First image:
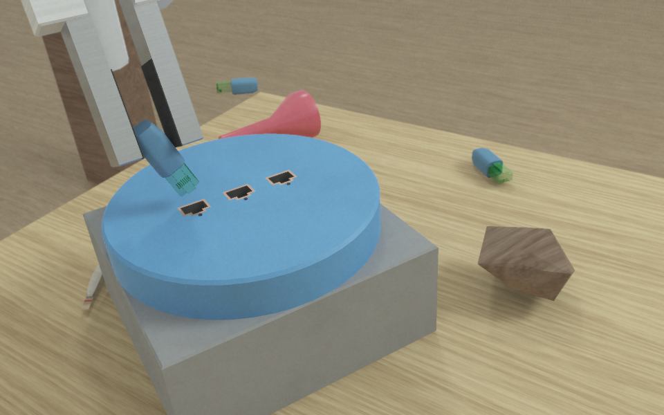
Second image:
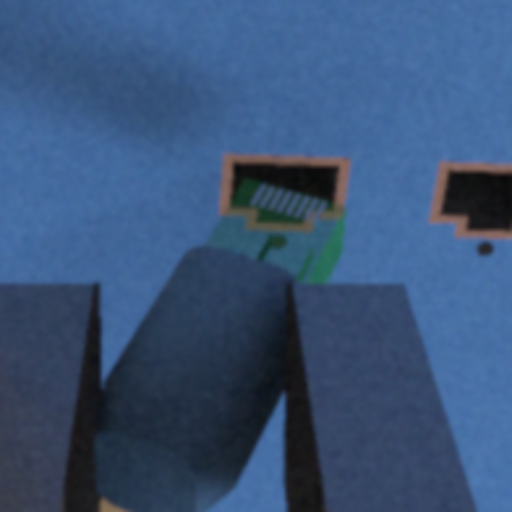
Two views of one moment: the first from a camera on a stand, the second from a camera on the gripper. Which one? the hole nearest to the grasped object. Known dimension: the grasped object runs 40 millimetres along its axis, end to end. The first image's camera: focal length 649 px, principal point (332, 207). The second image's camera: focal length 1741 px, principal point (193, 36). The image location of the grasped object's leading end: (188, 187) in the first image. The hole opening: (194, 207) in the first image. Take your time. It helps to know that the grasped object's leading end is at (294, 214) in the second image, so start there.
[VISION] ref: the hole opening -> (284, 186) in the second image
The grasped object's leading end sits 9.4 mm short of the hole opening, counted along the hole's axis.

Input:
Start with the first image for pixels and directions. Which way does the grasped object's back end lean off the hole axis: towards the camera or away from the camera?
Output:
Towards
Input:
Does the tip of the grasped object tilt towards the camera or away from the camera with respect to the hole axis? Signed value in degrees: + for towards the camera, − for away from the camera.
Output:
-4
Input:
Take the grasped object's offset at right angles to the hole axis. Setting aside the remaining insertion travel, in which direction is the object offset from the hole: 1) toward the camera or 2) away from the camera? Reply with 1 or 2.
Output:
2
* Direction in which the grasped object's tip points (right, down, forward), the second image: [0.39, -0.53, 0.76]
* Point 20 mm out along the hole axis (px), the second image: (291, 316)
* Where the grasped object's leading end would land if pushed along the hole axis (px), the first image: (191, 203)
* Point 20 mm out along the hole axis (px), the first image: (186, 173)
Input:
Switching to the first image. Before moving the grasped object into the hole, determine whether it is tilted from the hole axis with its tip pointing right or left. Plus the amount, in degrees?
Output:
Right, 23°
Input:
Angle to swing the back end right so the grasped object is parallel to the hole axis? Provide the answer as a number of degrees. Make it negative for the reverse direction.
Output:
23
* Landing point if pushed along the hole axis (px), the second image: (291, 156)
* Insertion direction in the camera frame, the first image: [0.07, 0.84, 0.54]
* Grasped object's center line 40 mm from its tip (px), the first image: (140, 128)
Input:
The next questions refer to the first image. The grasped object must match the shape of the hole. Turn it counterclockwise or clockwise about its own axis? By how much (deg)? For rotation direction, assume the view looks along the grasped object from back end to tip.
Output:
Clockwise, 3°
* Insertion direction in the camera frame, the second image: [0.00, -0.61, 0.79]
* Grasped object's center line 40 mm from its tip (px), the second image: (144, 478)
